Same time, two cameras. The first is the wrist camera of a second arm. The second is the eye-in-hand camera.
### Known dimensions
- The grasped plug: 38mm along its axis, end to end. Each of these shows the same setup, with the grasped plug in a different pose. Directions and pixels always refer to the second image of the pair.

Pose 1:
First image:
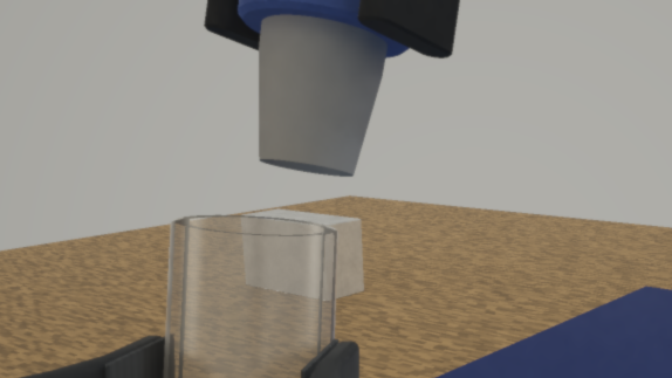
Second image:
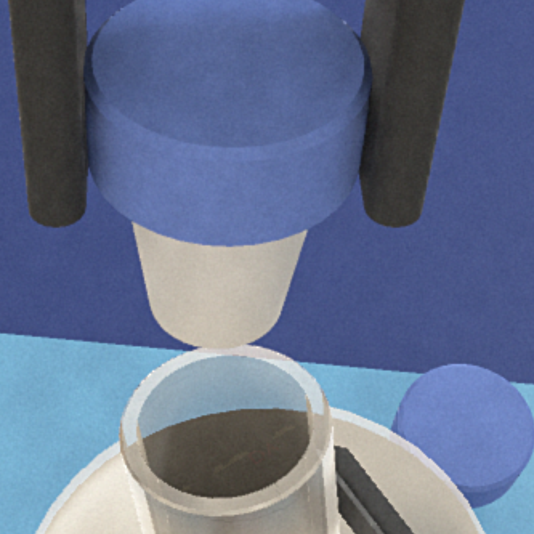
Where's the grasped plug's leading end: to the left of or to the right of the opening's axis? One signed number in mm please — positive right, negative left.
1.5
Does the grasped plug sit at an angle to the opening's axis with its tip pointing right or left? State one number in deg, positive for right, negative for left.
-8
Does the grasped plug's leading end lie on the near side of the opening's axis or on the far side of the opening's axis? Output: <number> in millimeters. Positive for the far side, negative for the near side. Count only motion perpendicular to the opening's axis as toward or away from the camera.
10.9
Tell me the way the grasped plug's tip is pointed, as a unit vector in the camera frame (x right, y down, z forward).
[0.00, 0.68, 0.74]

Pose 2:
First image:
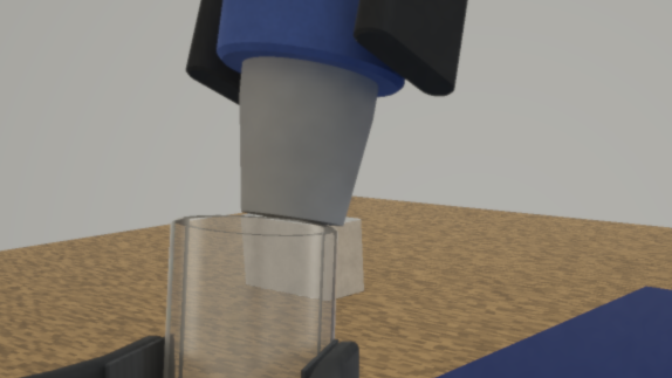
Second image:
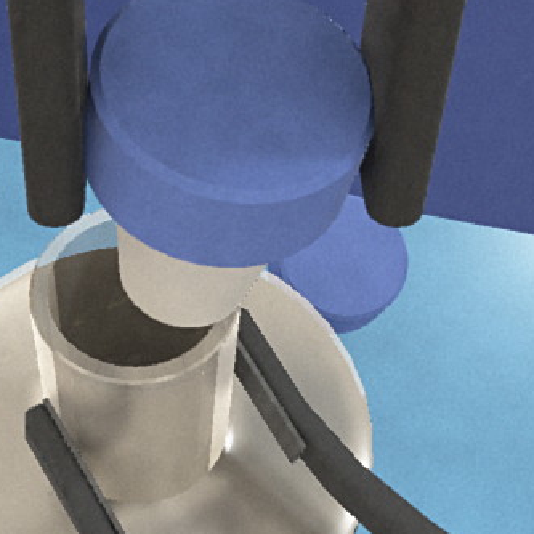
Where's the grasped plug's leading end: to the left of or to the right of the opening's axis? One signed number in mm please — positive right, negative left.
6.4
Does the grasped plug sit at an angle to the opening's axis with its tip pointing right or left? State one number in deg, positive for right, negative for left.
-7
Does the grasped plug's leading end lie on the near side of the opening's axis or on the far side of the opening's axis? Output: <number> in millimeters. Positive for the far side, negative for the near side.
2.1
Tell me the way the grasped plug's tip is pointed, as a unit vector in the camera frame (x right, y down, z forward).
[-0.13, 0.52, 0.85]

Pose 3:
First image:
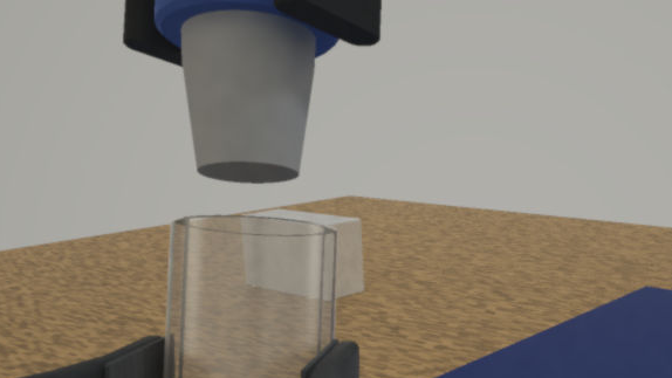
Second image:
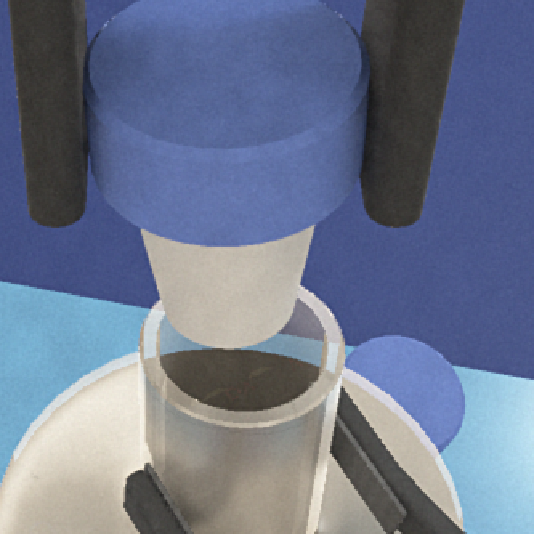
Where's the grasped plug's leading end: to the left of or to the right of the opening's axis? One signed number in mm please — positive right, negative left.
-2.1
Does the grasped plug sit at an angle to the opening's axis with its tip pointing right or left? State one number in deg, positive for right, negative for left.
3
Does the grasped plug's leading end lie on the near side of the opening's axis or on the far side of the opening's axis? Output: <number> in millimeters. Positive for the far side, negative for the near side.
-0.5
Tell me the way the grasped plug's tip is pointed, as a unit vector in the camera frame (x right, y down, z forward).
[0.05, 0.67, 0.74]

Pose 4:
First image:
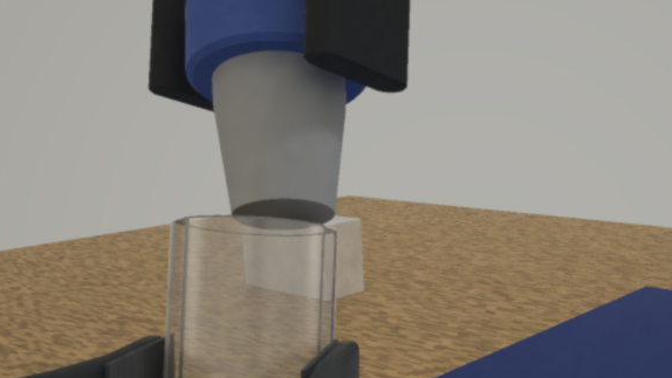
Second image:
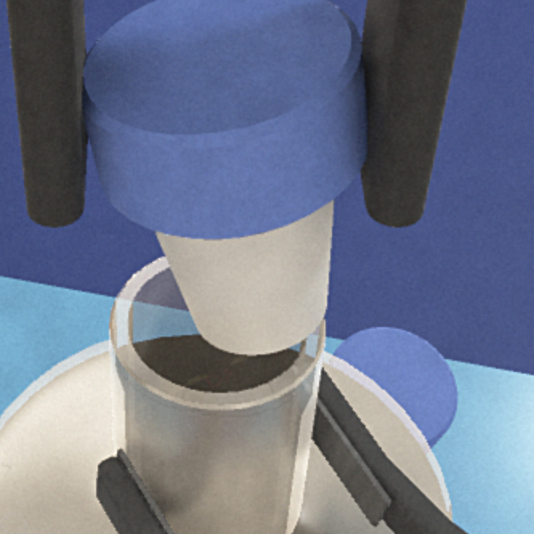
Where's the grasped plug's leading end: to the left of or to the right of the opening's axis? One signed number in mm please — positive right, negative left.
5.2
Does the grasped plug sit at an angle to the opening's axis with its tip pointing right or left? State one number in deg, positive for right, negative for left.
11
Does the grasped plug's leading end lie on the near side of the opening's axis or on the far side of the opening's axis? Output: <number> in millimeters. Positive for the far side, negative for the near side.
1.5
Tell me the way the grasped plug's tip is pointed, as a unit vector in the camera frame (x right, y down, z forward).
[0.18, 0.72, 0.67]

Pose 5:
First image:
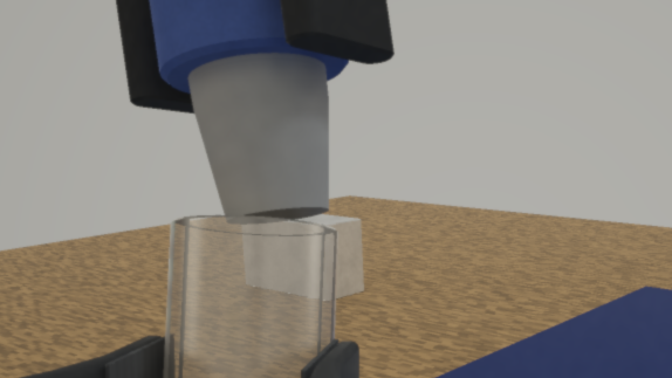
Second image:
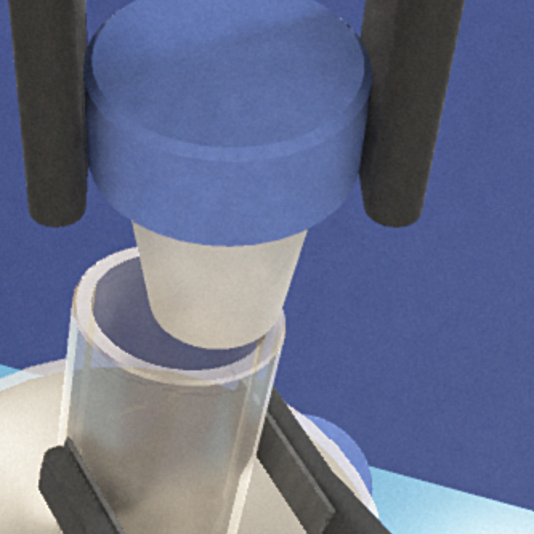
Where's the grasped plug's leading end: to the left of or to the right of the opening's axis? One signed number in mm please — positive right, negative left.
4.3
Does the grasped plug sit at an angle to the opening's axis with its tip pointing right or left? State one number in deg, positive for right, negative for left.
6
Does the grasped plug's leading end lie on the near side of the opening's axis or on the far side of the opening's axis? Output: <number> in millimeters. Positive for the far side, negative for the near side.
1.3
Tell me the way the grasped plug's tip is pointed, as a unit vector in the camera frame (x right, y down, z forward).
[0.00, 0.68, 0.74]

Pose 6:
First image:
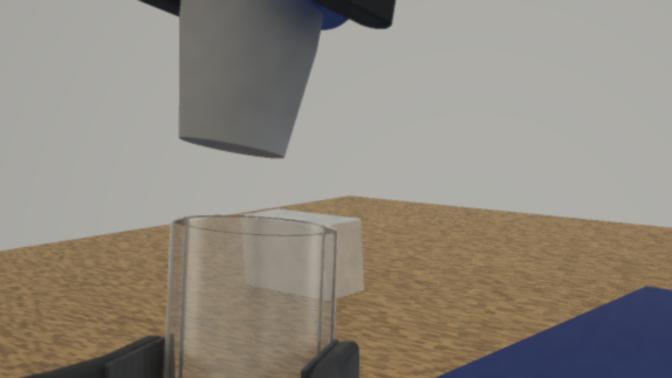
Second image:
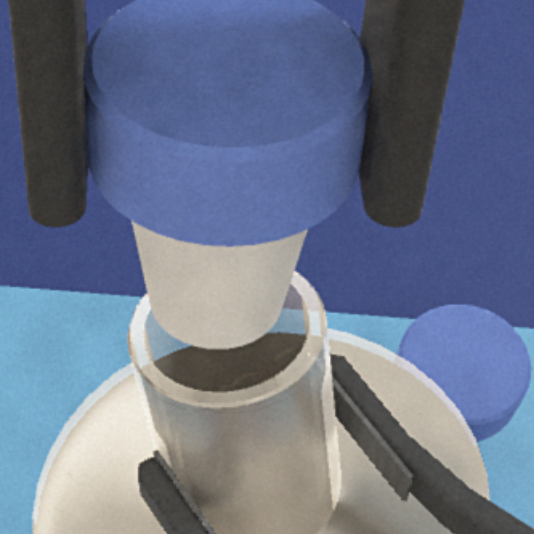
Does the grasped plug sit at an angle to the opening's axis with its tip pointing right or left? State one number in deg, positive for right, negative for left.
-9
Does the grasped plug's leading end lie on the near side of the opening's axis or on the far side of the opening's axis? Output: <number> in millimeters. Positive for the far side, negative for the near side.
-5.9
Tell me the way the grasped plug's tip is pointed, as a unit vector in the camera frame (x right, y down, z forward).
[0.00, 0.68, 0.74]
